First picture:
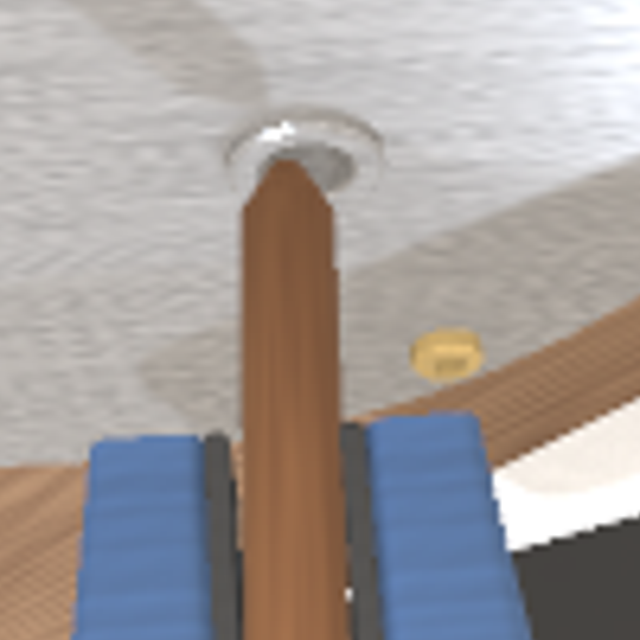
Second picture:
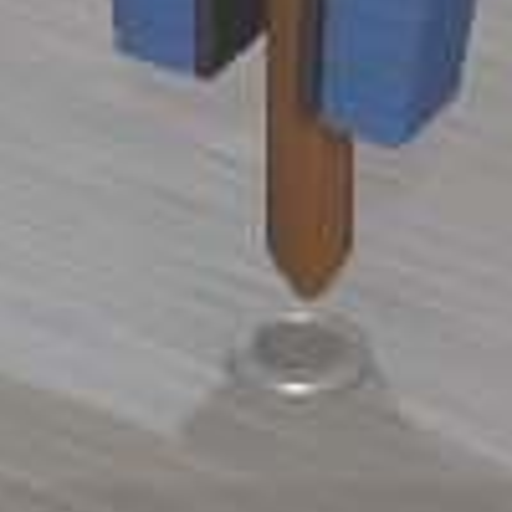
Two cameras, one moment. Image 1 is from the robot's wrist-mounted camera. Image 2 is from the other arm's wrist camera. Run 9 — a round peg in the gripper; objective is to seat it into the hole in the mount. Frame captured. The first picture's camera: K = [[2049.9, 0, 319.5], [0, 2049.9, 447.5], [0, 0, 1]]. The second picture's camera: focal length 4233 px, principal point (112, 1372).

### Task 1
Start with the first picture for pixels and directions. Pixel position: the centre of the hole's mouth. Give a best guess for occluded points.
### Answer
(306, 173)

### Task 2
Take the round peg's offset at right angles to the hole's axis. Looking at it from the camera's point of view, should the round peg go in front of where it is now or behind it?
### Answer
behind

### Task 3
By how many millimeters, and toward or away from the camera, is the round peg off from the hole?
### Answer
3.7 mm toward the camera.

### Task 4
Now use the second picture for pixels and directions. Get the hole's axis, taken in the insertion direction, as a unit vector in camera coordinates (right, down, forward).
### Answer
[0.00, 0.64, 0.77]

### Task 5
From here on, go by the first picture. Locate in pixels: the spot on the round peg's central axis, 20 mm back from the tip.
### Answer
(292, 446)

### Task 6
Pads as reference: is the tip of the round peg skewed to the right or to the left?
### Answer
Right

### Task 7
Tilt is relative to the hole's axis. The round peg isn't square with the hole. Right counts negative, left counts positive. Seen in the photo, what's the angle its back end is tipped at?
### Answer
2°

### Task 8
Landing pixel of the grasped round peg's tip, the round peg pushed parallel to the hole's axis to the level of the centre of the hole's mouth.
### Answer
(284, 143)

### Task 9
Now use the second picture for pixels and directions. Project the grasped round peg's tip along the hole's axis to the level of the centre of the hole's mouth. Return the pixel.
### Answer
(308, 311)

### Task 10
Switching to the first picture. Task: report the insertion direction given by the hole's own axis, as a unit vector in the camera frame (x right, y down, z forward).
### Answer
[-0.07, -0.90, 0.43]

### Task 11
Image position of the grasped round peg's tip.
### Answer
(286, 167)

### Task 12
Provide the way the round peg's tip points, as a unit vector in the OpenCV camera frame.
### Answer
[-0.03, -0.90, 0.43]

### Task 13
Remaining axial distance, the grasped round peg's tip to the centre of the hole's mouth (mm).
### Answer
1.8 mm

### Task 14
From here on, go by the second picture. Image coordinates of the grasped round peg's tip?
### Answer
(309, 290)

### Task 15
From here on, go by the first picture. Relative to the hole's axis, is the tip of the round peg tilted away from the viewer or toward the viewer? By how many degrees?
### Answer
0°

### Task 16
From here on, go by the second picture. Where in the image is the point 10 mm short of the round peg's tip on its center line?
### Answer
(309, 171)

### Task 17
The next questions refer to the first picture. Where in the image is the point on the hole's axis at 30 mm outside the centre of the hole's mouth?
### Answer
(339, 592)

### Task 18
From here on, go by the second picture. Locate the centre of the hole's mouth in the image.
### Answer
(298, 343)
